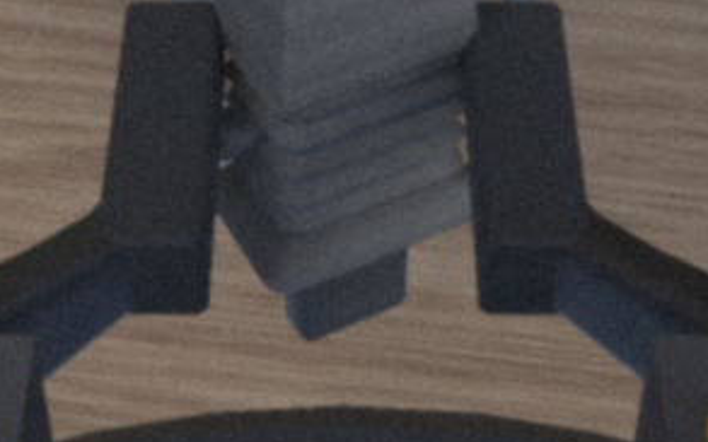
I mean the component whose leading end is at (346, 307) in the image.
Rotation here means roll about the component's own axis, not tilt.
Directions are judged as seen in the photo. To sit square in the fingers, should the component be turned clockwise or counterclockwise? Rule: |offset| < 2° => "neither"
clockwise

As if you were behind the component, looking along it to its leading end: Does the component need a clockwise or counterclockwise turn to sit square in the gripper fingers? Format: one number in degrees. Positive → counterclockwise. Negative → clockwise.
-28

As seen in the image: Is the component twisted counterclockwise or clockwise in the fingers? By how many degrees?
counterclockwise, 28°
